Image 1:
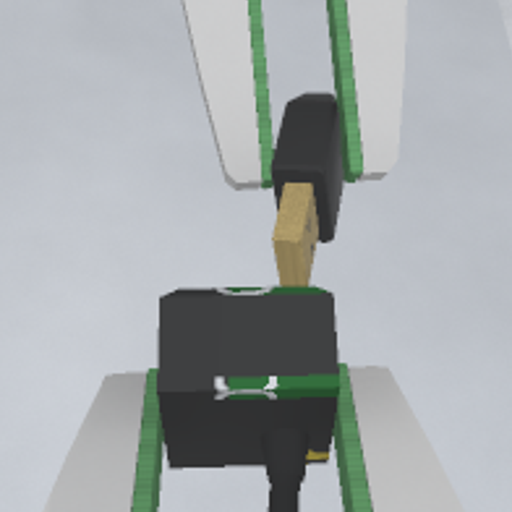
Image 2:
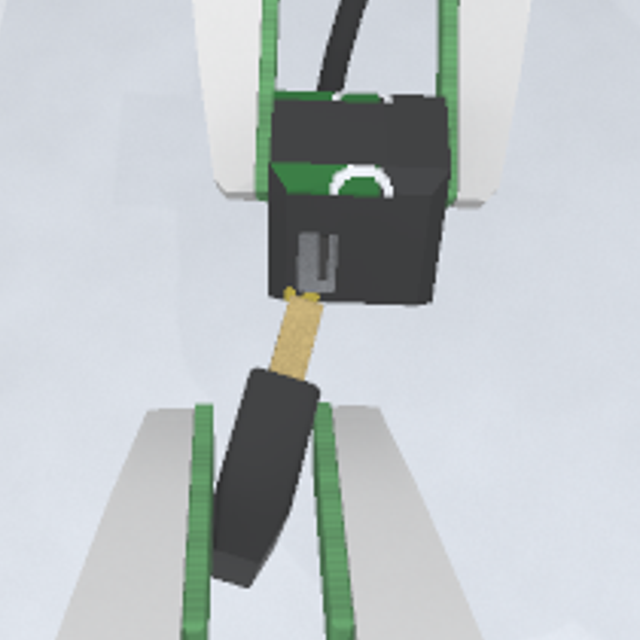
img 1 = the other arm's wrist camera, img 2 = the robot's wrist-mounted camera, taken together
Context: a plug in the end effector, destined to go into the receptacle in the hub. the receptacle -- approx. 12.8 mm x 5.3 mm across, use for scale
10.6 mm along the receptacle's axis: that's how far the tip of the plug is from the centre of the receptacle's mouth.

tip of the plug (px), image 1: (290, 264)
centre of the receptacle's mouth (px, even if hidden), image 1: (280, 333)
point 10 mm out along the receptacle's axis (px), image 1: (277, 273)
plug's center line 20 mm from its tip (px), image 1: (309, 171)
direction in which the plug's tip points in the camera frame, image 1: [-0.17, 0.67, -0.72]
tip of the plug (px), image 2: (301, 318)
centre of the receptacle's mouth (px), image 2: (316, 263)
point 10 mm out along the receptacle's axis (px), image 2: (315, 323)
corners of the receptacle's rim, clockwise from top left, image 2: (298, 233), (337, 234), (334, 292), (296, 291)
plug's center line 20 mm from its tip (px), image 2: (261, 462)
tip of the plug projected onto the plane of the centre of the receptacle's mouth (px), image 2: (303, 255)
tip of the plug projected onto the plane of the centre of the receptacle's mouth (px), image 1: (293, 327)

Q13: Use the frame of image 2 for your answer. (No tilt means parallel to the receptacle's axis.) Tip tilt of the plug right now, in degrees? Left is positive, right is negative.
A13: -12.2°

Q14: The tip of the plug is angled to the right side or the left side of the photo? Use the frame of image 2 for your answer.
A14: It is angled to the right side.

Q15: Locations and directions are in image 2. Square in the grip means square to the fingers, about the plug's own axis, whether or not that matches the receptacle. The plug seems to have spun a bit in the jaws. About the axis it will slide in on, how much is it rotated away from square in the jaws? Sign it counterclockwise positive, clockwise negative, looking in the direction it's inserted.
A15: -6.8°

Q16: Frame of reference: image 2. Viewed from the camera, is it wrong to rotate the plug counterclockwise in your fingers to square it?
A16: No

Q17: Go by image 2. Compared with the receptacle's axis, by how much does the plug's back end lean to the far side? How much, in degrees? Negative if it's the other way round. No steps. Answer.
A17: 9.2

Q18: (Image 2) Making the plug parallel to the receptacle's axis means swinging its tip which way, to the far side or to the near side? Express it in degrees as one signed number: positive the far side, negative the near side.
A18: 9.2

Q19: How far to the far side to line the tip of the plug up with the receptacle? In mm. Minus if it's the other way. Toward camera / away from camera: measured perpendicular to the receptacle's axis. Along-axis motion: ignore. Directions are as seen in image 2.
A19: 1.7

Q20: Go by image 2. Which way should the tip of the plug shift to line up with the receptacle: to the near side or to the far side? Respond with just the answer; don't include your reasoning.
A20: far side

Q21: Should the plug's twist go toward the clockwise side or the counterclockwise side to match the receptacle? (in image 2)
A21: counterclockwise

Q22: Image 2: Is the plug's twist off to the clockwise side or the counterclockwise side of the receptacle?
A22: clockwise
